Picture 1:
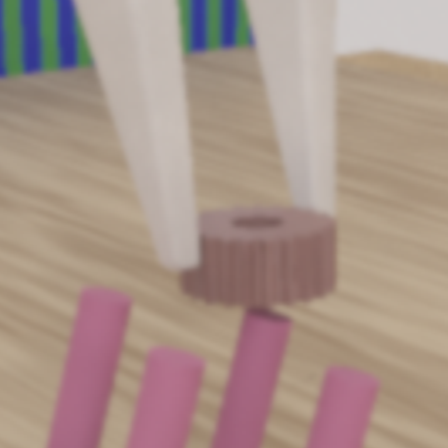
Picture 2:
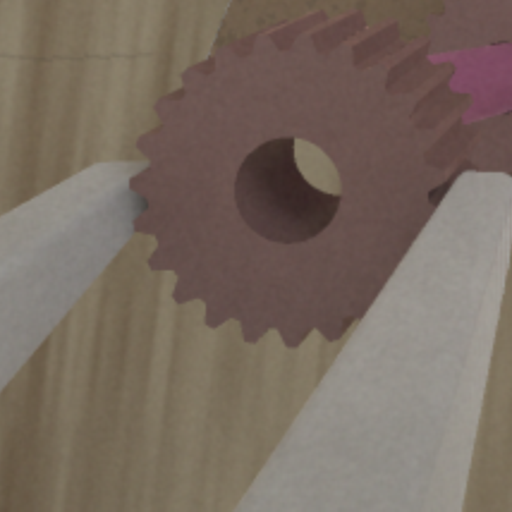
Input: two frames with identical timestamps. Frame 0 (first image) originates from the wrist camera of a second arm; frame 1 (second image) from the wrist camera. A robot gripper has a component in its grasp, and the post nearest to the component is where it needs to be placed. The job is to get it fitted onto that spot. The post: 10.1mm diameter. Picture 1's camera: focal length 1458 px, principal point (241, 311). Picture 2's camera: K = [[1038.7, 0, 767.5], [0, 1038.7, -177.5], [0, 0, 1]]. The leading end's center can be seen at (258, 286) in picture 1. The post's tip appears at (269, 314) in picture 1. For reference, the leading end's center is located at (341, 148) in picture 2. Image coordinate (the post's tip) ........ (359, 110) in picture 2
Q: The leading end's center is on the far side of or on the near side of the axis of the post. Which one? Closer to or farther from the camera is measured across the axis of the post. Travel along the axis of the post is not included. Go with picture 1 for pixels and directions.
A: Far side
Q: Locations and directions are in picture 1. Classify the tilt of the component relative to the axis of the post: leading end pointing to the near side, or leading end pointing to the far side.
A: Far side
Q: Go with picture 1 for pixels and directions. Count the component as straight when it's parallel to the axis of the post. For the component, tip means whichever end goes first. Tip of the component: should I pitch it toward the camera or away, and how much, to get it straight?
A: Toward, 5°
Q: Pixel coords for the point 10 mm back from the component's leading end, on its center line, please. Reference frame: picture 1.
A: (257, 237)
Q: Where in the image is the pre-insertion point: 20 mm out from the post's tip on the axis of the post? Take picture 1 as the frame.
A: (293, 217)
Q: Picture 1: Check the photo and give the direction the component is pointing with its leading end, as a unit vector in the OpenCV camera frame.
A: [0.02, 0.96, 0.29]
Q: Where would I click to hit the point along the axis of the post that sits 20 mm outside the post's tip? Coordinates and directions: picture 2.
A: (237, 137)
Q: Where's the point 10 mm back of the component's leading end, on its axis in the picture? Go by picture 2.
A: (301, 179)
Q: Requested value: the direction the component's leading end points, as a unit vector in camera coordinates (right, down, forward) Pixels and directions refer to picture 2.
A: [-0.01, -0.01, 1.00]
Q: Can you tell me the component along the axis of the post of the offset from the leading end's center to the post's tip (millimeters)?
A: 4.7 mm
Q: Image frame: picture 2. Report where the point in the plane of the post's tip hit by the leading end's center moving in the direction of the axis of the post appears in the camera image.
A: (366, 141)
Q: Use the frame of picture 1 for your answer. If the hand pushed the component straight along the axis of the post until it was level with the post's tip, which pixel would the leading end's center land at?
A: (252, 309)
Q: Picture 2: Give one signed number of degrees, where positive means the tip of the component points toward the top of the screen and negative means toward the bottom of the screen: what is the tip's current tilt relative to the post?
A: 11
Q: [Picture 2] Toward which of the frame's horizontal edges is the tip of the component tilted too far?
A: Toward the top edge
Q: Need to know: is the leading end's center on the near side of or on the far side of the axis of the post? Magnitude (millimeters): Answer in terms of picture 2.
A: Near side, 0.2 mm
